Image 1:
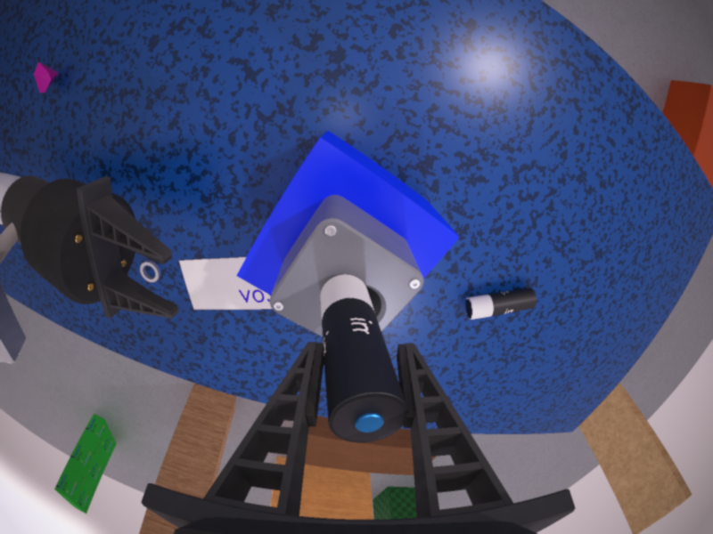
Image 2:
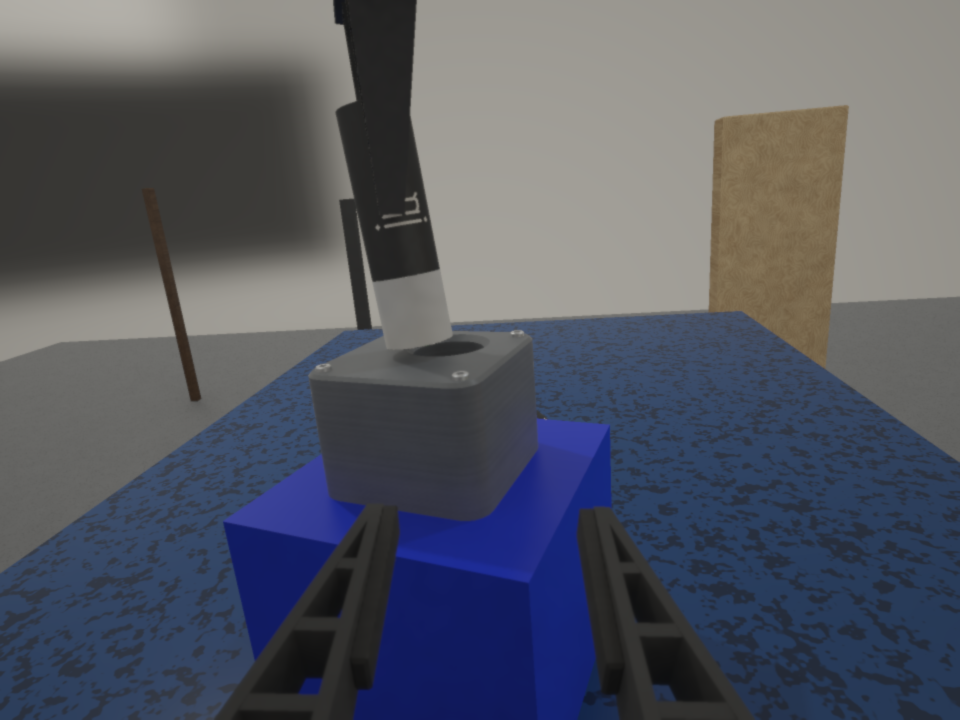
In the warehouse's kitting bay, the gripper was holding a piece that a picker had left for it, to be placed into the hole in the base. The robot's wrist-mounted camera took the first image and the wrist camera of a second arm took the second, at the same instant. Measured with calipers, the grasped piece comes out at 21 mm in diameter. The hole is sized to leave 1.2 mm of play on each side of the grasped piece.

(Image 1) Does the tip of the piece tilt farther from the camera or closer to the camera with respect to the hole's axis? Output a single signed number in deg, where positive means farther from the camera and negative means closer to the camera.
+5

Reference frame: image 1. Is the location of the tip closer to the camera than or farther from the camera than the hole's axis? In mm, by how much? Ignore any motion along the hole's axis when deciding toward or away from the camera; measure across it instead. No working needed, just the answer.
Closer, 9.7 mm

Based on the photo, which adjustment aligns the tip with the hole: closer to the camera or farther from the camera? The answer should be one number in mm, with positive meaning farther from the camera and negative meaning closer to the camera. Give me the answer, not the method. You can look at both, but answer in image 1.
+9.7

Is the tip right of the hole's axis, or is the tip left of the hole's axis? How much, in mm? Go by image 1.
Left, 5.7 mm

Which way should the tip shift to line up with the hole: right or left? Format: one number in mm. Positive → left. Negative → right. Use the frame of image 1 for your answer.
-5.7

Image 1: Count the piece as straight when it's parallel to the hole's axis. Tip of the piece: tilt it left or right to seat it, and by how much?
Right by 5°
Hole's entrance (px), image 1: [357, 308]
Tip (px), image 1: [344, 295]
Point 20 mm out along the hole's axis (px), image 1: [359, 336]
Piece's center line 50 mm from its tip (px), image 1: [358, 371]
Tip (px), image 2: [419, 342]
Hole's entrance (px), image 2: [448, 344]
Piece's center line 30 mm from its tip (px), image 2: [400, 245]
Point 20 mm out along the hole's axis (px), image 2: [442, 283]
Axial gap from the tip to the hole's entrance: 3.5 mm
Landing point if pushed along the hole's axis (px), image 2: [421, 353]
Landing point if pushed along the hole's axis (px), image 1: [344, 291]

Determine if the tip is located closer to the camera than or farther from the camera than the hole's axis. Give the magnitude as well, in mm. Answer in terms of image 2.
Closer, 7.0 mm

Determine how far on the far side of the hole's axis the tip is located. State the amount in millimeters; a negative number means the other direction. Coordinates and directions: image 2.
-7.0

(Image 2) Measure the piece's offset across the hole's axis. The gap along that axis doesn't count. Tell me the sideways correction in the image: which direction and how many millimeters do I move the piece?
Right, 8.9 mm

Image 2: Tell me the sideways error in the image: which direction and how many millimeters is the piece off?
Left, 8.9 mm
